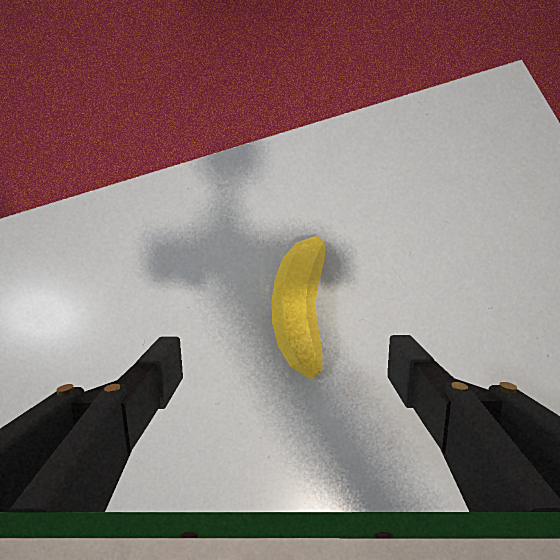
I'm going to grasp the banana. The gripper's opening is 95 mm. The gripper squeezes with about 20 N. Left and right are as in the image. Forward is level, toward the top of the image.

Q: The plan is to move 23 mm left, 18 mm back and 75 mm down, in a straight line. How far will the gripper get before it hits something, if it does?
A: All the way

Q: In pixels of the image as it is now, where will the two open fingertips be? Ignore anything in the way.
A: (179, 383) and (321, 382)
